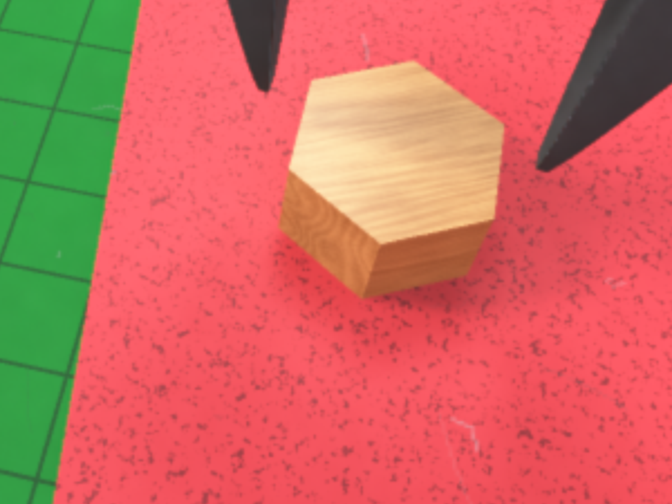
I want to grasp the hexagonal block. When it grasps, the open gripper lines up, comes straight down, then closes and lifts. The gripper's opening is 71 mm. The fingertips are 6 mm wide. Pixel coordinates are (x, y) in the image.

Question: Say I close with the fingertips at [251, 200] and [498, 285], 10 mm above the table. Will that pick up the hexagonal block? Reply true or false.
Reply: true
